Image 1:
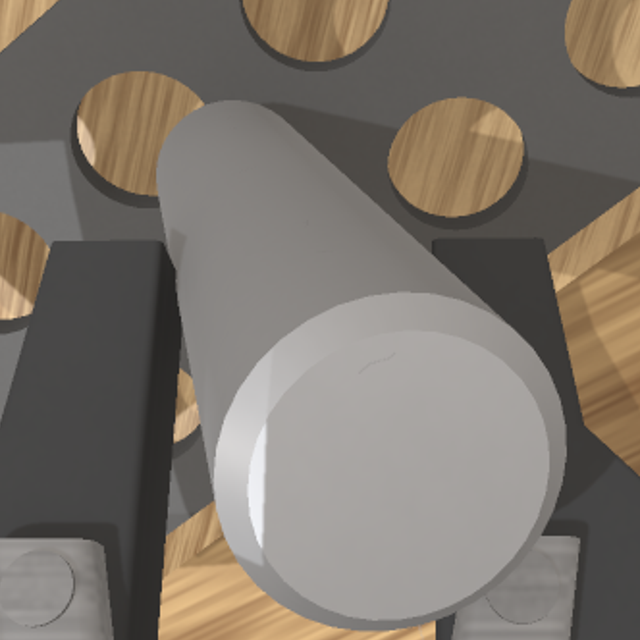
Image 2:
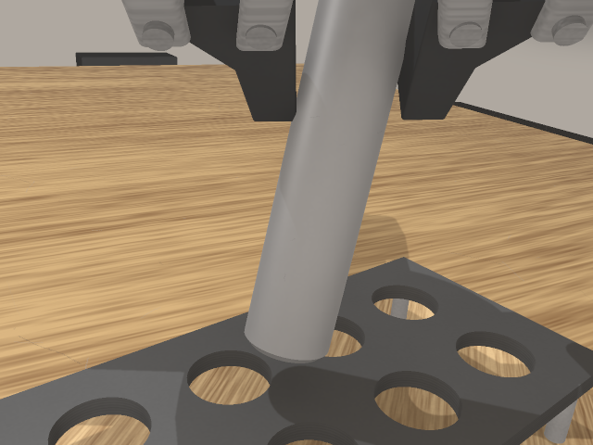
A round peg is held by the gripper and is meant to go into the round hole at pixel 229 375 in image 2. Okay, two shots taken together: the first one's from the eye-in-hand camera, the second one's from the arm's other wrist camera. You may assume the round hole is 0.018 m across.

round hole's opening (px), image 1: (144, 141)
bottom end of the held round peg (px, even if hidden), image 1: (232, 173)
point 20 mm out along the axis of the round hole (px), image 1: (119, 203)
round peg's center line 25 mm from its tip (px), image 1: (256, 216)
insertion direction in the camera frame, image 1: [-0.06, -0.40, 0.91]
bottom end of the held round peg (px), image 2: (285, 345)
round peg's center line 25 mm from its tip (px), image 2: (313, 229)
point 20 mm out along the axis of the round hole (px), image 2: (231, 293)
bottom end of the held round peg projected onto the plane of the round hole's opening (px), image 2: (283, 381)
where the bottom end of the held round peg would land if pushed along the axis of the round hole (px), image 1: (236, 147)
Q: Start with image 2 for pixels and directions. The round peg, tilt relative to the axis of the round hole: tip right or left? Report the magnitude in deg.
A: 10 degrees left
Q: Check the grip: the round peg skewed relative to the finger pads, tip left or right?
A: left
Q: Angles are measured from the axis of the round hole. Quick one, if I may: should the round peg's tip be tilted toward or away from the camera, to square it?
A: Away
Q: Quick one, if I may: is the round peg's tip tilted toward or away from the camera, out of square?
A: Toward
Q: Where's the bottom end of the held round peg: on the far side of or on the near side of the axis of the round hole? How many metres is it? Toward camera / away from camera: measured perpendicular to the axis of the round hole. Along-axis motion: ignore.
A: 0.0016 m to the near side
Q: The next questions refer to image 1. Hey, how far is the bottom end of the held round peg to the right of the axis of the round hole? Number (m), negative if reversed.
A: 0.0111
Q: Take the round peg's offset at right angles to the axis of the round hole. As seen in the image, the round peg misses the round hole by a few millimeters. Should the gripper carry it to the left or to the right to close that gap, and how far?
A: To the left, 11.1 mm
